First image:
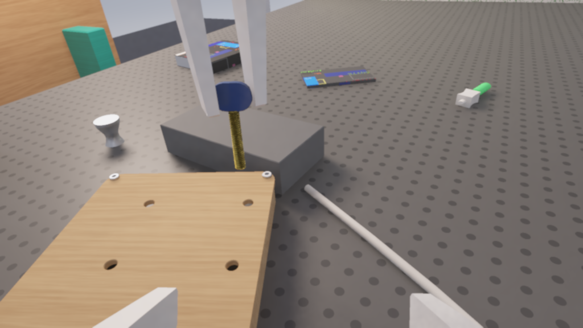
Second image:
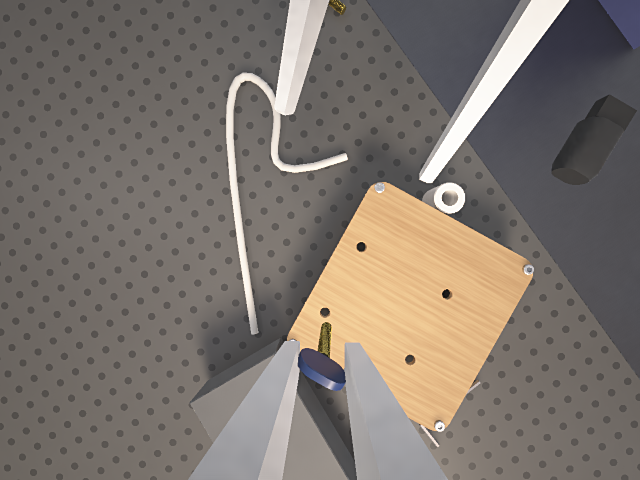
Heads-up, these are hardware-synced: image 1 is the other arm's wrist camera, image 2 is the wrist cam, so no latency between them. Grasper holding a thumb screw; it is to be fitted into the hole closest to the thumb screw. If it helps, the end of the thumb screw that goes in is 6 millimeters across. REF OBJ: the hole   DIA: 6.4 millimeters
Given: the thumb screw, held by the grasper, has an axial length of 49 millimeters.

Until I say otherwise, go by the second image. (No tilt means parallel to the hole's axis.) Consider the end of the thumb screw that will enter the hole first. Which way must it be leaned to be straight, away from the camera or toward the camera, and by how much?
Away from the camera, 4°
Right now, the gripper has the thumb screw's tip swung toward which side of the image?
Right
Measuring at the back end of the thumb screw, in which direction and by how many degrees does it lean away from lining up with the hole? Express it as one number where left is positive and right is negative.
+3°
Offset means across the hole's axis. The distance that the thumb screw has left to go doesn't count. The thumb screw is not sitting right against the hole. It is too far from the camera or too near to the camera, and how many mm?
Too far from the camera, by 1.2 mm.
